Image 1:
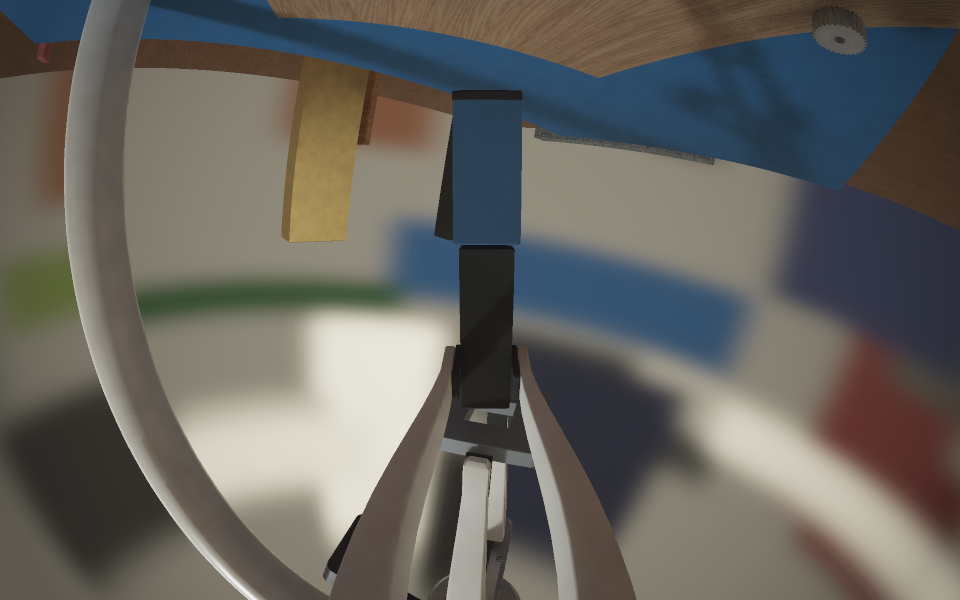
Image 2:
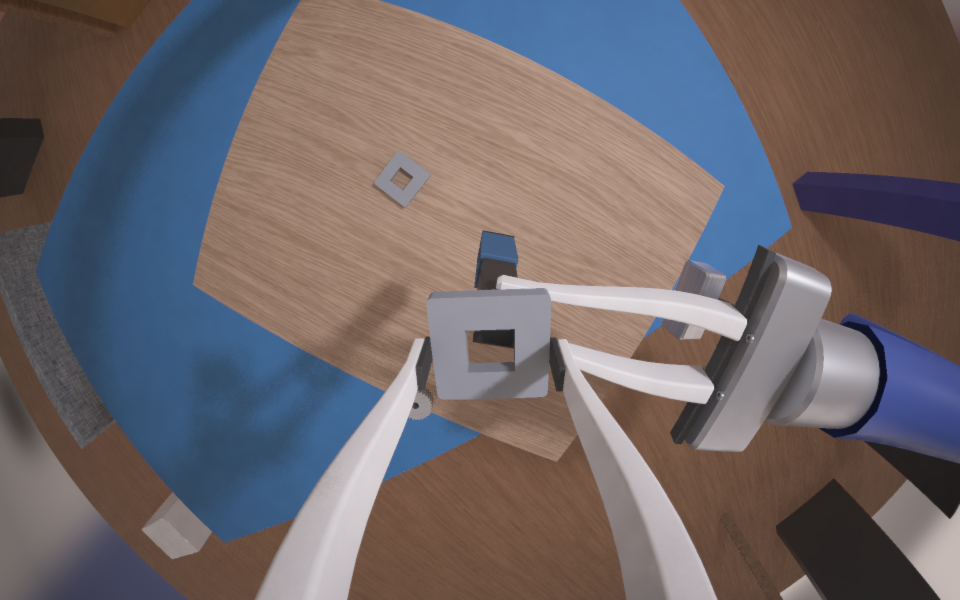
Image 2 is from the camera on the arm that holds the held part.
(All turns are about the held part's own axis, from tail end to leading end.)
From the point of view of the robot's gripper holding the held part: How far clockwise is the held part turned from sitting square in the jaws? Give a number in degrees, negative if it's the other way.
-2
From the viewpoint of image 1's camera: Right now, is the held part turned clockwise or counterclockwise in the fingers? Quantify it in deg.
clockwise, 2°
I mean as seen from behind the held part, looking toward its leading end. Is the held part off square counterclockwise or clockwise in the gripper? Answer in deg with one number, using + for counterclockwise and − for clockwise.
2
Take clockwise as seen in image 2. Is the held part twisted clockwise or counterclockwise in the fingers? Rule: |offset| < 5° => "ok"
ok
